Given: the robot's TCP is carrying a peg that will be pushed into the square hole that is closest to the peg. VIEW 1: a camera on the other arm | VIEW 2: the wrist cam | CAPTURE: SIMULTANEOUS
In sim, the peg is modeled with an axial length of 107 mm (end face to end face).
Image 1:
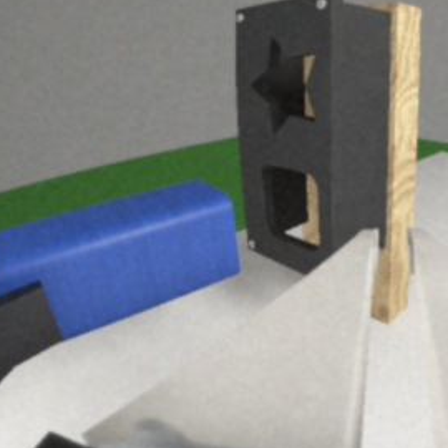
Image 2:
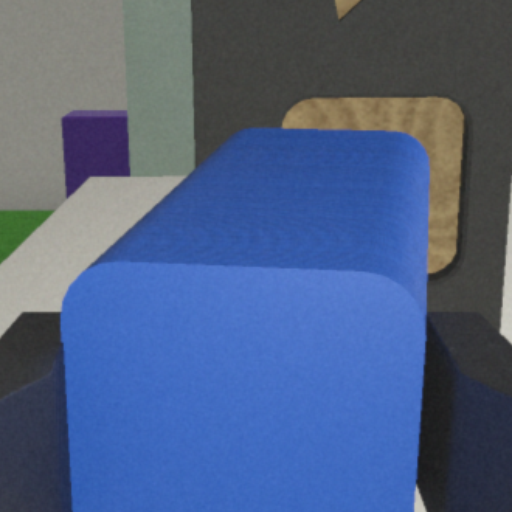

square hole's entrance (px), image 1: [287, 207]
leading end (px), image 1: [215, 225]
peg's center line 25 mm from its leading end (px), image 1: [169, 240]
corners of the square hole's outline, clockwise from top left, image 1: [260, 163], [315, 176], [318, 254], [265, 233]
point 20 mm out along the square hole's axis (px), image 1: [258, 219]
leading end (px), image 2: [320, 235]
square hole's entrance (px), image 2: [372, 192]
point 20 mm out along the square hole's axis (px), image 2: [377, 210]
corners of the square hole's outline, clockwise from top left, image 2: [281, 99], [471, 97], [460, 282], [280, 282]
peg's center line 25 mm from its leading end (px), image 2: [307, 266]
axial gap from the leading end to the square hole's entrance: 38.0 mm
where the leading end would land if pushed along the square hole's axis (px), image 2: [318, 198]
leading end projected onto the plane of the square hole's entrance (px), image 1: [272, 204]
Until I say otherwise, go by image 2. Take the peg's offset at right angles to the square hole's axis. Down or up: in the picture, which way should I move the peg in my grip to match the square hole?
up
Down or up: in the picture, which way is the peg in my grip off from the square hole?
down
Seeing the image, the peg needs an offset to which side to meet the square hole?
The right
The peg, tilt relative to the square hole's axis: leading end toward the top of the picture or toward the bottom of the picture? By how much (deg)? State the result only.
0 deg
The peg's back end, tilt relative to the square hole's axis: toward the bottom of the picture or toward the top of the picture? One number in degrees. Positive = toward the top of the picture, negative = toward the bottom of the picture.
0
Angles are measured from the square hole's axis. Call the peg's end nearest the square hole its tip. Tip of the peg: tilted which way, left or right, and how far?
6° to the right
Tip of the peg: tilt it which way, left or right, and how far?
6° to the left
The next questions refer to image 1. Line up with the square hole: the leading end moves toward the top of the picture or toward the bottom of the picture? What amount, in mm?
4.3 mm down
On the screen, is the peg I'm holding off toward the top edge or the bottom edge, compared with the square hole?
top
